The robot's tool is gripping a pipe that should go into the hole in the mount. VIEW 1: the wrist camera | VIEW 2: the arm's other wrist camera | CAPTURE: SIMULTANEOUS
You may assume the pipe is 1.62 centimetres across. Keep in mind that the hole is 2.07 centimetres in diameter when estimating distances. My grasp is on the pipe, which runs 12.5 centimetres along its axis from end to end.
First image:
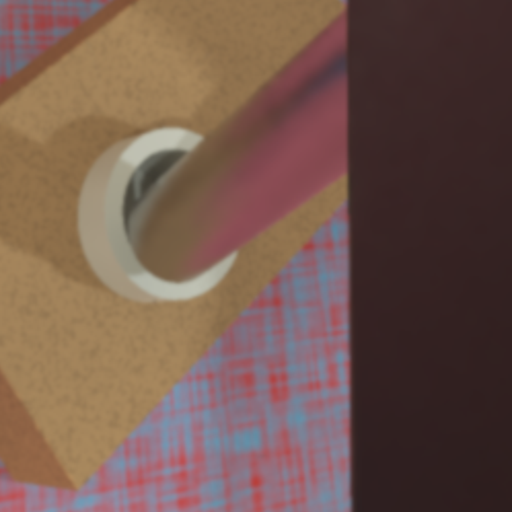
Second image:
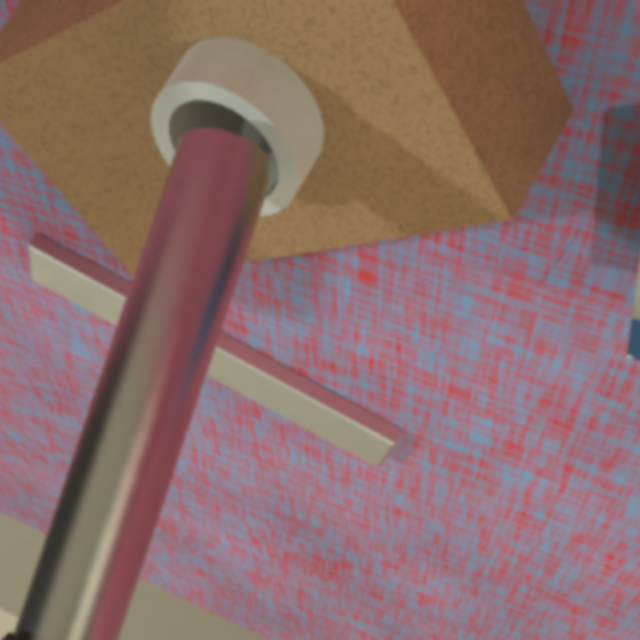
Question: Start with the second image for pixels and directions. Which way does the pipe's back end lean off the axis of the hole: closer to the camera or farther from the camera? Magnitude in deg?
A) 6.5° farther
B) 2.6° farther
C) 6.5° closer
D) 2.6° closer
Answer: A
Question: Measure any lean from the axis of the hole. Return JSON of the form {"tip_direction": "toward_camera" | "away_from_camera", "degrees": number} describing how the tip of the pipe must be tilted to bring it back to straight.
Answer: {"tip_direction": "away_from_camera", "degrees": 6.5}
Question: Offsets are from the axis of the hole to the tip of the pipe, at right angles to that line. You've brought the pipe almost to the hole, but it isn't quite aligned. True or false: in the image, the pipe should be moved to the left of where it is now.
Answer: True
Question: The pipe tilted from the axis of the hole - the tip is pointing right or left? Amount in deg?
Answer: left, 13.3°
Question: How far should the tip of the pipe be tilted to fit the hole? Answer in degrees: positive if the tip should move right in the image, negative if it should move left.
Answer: +13.3°
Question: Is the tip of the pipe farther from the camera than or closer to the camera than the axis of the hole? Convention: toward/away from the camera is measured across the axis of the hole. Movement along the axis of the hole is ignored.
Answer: closer
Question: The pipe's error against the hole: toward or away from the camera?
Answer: Toward
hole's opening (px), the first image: (176, 211)
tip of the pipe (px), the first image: (174, 232)
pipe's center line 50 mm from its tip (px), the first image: (306, 125)
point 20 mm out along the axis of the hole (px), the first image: (242, 199)
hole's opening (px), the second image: (223, 152)
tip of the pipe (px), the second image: (225, 158)
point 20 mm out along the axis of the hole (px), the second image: (164, 246)
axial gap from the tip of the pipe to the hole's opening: 3.6 mm
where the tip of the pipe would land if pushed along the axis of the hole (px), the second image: (236, 142)
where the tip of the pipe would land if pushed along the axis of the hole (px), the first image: (163, 234)
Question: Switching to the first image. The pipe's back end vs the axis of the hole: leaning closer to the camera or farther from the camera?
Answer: closer
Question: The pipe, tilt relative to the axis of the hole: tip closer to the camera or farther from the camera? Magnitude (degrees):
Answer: farther, 7.8°
